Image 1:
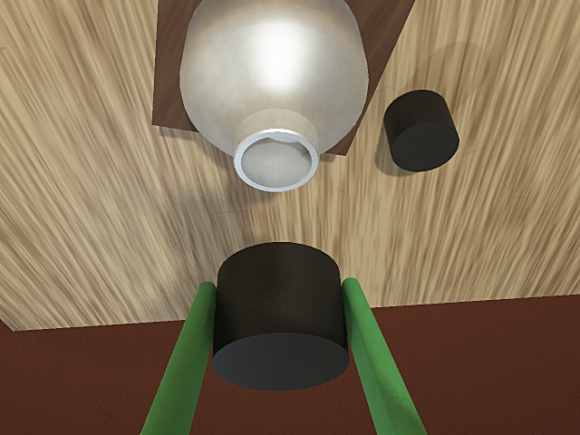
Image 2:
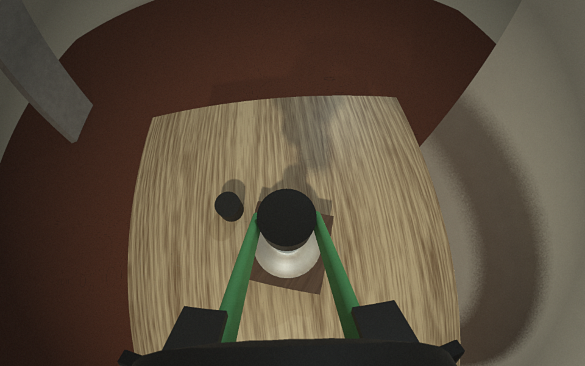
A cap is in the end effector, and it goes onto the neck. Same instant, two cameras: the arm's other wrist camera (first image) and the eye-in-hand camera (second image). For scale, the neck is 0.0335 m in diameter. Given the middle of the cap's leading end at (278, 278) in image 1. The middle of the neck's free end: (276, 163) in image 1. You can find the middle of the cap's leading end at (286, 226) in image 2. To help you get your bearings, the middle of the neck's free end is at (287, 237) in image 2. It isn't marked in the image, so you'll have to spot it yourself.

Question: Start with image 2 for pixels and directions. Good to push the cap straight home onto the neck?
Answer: Yes. It's lined up and straight, so slide it straight on.
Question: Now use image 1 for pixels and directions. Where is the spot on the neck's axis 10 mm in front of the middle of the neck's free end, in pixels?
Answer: (277, 182)
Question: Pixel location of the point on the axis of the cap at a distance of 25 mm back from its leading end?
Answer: (280, 351)
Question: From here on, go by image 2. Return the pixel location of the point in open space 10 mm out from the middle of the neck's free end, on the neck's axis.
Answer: (287, 235)
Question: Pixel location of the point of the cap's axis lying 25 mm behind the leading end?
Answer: (286, 218)
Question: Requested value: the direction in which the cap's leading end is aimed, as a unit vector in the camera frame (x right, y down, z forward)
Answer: [-0.01, 0.40, 0.92]
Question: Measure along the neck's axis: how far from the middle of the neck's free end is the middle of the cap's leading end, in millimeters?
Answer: 53 mm
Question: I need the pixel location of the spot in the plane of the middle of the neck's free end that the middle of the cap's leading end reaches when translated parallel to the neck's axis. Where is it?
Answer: (287, 237)
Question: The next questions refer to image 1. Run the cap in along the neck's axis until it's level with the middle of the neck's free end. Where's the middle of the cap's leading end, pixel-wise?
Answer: (276, 163)
